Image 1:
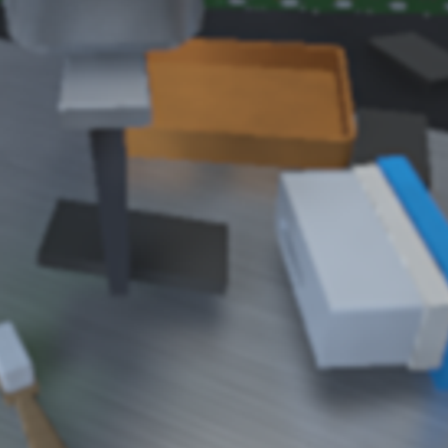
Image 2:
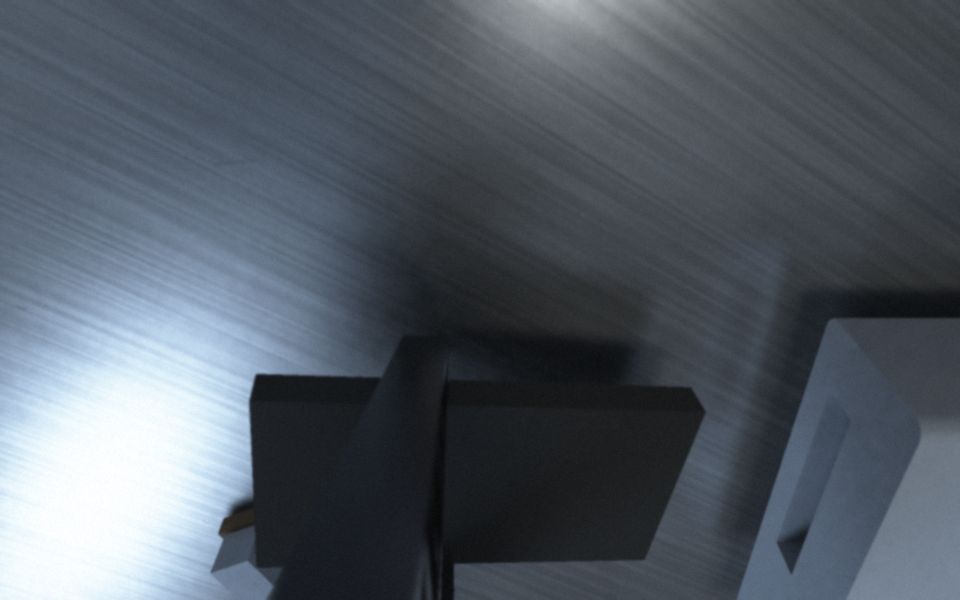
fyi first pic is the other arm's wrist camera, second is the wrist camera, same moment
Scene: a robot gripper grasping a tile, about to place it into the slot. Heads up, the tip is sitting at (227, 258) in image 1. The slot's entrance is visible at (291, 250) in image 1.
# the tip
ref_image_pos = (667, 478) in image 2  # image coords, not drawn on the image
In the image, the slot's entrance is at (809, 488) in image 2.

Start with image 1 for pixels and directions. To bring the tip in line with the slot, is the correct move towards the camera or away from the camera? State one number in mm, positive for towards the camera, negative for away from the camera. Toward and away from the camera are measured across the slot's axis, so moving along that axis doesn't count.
1.4
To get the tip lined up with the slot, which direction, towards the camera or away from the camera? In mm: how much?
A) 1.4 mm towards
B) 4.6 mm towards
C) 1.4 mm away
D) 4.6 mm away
A
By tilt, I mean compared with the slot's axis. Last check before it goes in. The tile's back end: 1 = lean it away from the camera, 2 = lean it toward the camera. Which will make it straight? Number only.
2
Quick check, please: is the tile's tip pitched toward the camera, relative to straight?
Yes
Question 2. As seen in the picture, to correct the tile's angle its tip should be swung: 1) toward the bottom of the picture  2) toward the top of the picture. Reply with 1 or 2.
2
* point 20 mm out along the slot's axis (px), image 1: (236, 252)
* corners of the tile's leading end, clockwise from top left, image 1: (229, 223), (228, 283), (225, 295), (226, 235)
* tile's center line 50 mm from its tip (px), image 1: (93, 237)
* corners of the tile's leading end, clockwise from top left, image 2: (692, 387), (707, 411), (645, 560), (635, 533)
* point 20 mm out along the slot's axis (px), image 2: (689, 488)
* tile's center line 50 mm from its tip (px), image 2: (369, 477)
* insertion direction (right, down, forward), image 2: [1.00, 0.00, 0.00]
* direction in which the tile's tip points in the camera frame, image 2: [0.98, 0.05, 0.18]
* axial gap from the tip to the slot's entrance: 23.2 mm
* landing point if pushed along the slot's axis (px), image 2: (804, 478)
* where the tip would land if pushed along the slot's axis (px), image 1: (290, 255)
